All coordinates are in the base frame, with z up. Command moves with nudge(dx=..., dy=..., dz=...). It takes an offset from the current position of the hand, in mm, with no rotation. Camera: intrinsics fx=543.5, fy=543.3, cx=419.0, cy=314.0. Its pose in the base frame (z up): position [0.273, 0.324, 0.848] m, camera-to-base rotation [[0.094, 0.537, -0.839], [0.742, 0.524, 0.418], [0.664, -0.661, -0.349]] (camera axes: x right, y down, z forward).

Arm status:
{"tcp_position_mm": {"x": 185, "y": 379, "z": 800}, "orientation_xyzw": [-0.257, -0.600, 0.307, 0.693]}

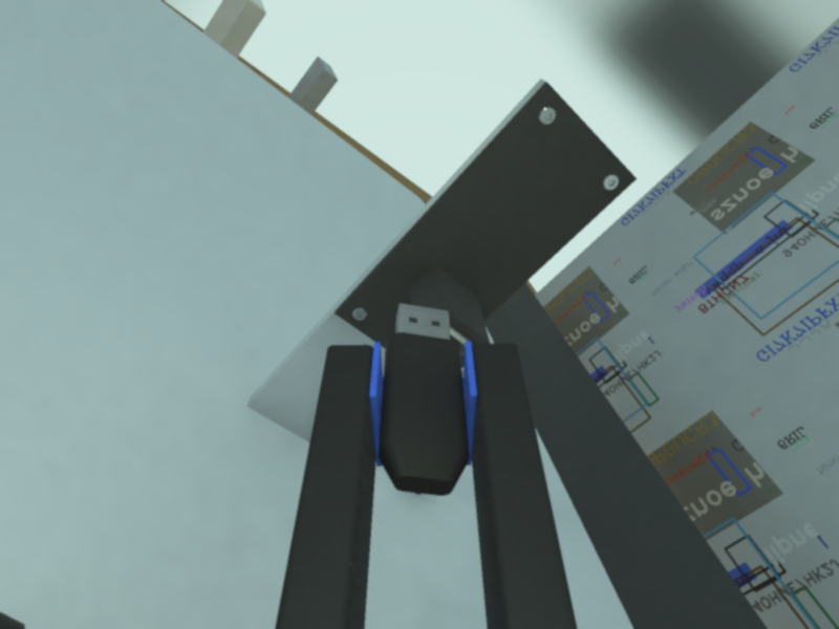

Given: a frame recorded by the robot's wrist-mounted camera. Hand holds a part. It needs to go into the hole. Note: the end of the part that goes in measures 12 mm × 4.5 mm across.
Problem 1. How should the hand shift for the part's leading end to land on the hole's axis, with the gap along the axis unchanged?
nudge(dx=1, dy=13, dz=-3)
